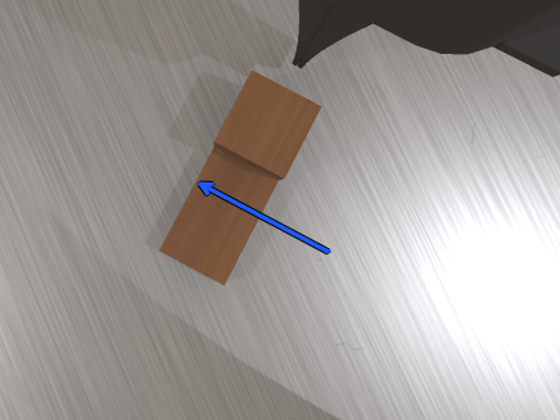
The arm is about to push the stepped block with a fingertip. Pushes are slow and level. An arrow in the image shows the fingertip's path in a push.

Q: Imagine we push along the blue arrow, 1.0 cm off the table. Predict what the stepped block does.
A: It slides, and turns clockwise by about 40° (seen from above).
